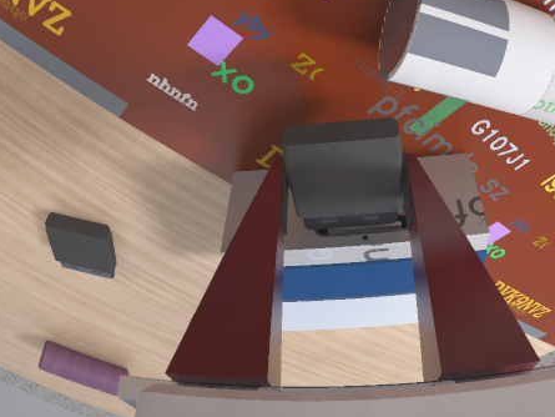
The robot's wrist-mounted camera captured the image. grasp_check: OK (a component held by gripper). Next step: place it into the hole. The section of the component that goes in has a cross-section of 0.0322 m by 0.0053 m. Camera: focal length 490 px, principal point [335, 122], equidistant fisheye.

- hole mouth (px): [364, 224]
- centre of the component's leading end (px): [350, 221]
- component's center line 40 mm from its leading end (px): [340, 135]
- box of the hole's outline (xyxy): [317, 215, 411, 234]
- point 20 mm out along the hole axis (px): [361, 186]
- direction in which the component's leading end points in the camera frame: [0.10, 0.76, 0.64]
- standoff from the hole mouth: 1.9 mm
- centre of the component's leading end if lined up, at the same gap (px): [364, 221]
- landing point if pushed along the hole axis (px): [351, 224]
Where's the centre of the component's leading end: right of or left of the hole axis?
left
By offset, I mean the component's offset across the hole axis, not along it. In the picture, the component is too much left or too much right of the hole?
Too much left
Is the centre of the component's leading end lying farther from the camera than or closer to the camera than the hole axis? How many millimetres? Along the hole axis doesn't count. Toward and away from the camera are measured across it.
farther, 0.7 mm
